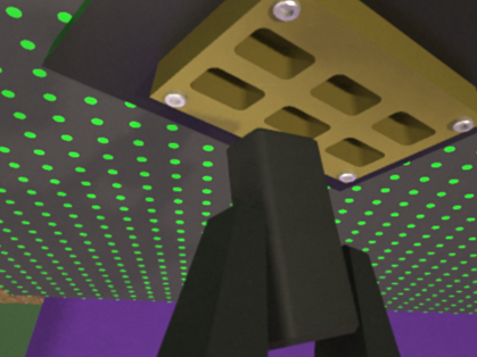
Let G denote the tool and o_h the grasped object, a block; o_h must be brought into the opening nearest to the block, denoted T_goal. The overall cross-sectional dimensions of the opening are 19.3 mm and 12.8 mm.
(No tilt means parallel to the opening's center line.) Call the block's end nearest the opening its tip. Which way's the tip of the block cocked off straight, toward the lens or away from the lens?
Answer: Toward

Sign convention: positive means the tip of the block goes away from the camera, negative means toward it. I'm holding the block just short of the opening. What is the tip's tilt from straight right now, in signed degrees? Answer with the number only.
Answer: -8

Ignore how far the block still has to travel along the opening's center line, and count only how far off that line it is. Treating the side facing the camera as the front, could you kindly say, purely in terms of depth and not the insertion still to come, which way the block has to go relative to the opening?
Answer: Toward the back

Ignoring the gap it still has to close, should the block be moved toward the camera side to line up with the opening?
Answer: No

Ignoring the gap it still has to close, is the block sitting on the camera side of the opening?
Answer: Yes

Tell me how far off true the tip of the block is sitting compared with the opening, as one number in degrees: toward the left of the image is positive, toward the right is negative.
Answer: 10°
